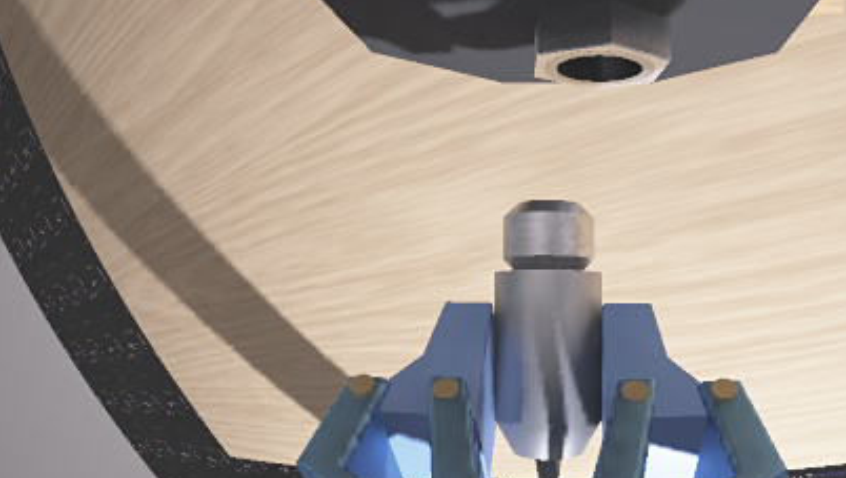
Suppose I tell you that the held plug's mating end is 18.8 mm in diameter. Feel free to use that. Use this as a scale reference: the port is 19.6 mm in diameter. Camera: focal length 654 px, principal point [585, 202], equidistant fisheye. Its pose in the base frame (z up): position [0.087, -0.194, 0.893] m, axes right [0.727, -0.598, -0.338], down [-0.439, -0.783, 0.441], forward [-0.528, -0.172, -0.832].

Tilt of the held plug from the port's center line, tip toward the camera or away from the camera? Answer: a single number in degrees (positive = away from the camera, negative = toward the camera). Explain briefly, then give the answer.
Tip at [548, 205]
50 mm back along its center line: [548, 448]
If it were straight, that would be at [547, 444]
The difference has a component of 3.8 px toward the camera
At about 1.25 px/mm, that's 3.8 / 1.25 = 3.0 mm
Its rear end leans asin(3.0 / 50) = 3° that way, so its tip points away from the camera
So: 3
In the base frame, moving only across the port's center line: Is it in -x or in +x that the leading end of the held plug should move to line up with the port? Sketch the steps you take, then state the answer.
Move right ≈ 10.6 mm, along [0.71, -0.61, -0.35]
Move away from the camera ≈ 6.8 mm, along [-0.59, -0.25, -0.77]
x: 10.6 × 0.71 + 6.8 × -0.59 = 3.5 mm
So: +x
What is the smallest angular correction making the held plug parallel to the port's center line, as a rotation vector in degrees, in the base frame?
[2, -2, -1]
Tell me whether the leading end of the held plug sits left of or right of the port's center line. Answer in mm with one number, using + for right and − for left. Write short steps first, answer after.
Tip at [548, 205], port at [599, 69]
Gap along the axis ≈ 31.6 mm
Pushed straight in, it lands at [551, 58]
Its miss has a component of 48.3 px left
Scale that way ≈ 4.55 px/mm
Offset = 48.3 / 4.55 = 10.6 mm
So: -10.6
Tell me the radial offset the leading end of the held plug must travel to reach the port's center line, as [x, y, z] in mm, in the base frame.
[3.6, -8.1, -8.9]
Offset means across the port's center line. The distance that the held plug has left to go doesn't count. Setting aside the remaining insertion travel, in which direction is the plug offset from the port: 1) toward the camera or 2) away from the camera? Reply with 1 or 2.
1
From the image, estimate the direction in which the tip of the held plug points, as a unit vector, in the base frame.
[0.34, 0.74, -0.58]
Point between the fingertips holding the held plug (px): [549, 343]
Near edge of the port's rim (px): [601, 54]
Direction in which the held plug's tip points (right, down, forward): [0.00, -0.99, 0.17]
